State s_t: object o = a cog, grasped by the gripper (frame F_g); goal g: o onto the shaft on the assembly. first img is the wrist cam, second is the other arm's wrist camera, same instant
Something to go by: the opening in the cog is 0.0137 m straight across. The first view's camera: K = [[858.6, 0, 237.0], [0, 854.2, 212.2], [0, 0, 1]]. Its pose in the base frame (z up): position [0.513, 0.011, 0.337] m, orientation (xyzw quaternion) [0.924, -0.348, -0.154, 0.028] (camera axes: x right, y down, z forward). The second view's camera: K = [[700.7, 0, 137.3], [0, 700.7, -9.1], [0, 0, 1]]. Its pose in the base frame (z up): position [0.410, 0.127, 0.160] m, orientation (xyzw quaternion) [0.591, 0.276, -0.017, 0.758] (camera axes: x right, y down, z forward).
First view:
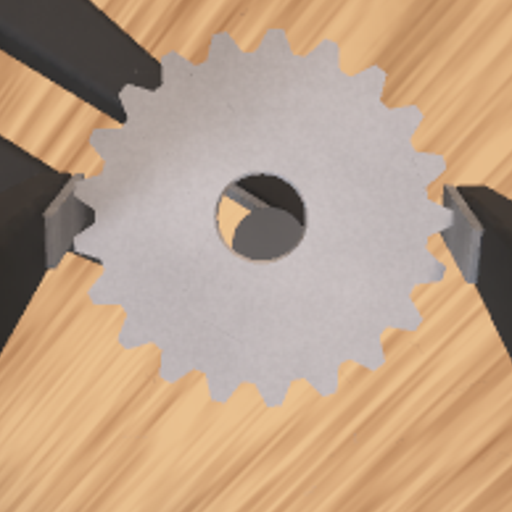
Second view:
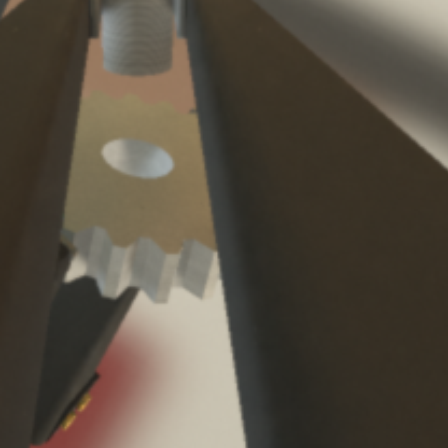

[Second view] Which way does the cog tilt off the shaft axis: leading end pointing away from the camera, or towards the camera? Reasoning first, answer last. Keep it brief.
Leading end at (137, 157)
10 mm back along its center line: (127, 202)
If it were straight, that would be at (137, 205)
The difference has a component of 2.2 px away from the camera
At about 2.56 px/mm, that's 2.2 / 2.56 = 0.9 mm
Its tail end leans asin(0.9 / 10) = 5° that way, so its leading end points towards the camera
=> towards
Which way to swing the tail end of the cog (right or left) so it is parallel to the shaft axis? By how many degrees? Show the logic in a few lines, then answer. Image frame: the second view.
Leading end at (137, 157)
10 mm back along its center line: (127, 202)
If it were straight, that would be at (137, 205)
The difference has a component of 9.9 px left
At about 5.16 px/mm, that's 9.9 / 5.16 = 1.9 mm
Its tail end leans asin(1.9 / 10) = 11° that way, so its leading end points right
=> right, 11°
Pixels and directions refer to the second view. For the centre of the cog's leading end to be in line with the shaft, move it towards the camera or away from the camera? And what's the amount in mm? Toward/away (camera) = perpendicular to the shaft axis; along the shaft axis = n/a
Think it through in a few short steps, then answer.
Leading end at (137, 157), shaft at (137, 65)
Gap along the axis ≈ 17.7 mm
Pushed straight on, it lands at (137, 68)
Its miss has a component of 3.2 px towards the camera
Scale that way ≈ 1.63 px/mm
Offset = 3.2 / 1.63 = 2.0 mm
=> away, 2.0 mm
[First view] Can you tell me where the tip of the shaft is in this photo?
(269, 243)
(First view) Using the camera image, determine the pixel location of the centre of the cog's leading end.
(261, 217)
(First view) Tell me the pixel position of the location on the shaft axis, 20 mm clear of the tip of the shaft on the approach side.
(272, 220)
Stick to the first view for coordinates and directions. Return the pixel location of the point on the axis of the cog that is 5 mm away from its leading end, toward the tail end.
(261, 217)
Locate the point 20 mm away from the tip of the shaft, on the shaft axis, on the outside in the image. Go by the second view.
(137, 164)
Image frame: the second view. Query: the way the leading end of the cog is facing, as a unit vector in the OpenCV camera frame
[0.19, -0.94, -0.28]
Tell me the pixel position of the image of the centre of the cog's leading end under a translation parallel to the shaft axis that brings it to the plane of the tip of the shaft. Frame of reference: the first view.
(259, 237)
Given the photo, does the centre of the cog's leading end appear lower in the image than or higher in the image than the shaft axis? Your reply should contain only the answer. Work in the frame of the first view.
higher
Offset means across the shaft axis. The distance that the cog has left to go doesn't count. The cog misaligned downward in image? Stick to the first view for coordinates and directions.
No
